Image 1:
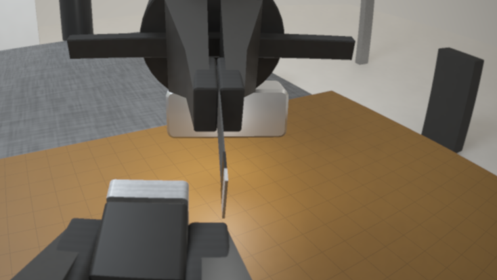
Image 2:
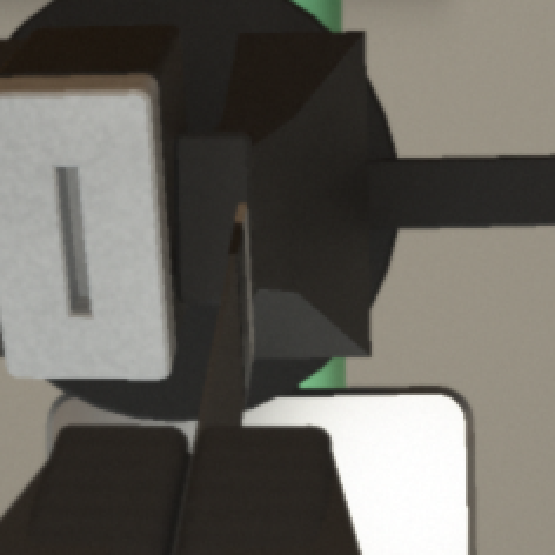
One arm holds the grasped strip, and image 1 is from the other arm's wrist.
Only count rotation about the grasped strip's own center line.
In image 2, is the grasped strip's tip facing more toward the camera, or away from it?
away
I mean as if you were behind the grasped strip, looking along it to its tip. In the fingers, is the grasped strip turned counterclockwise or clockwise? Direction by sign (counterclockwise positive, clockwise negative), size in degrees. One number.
0
